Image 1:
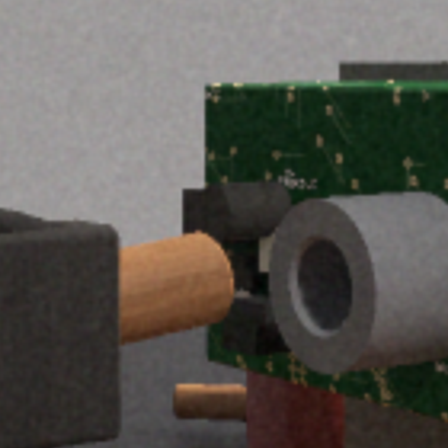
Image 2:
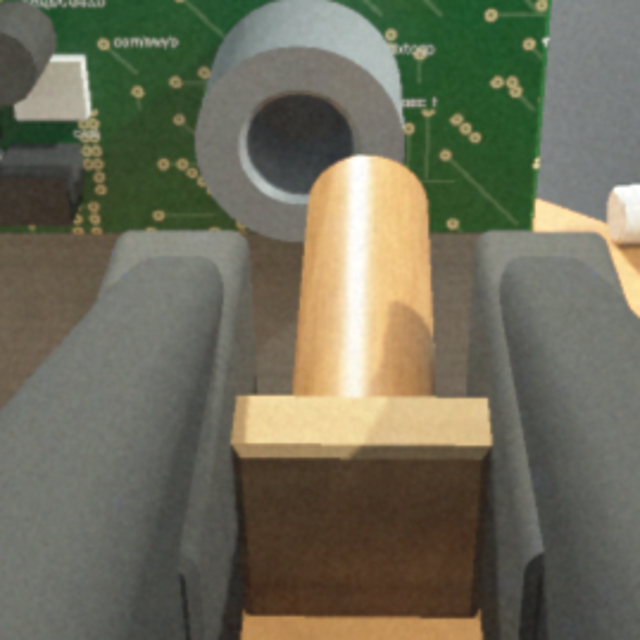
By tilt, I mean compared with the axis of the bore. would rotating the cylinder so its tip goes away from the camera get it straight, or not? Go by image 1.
yes

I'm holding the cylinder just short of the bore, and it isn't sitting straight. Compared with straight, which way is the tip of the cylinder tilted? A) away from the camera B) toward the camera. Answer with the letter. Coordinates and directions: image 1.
B

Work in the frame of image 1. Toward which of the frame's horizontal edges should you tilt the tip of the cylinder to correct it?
Toward the bottom edge

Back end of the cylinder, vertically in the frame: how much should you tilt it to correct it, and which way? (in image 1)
6°, up

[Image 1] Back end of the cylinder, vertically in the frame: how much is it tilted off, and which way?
6°, down

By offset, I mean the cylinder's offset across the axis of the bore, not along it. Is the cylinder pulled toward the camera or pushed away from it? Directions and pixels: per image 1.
pulled

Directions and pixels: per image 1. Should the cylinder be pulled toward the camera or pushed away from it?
pushed

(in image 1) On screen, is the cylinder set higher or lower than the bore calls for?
higher
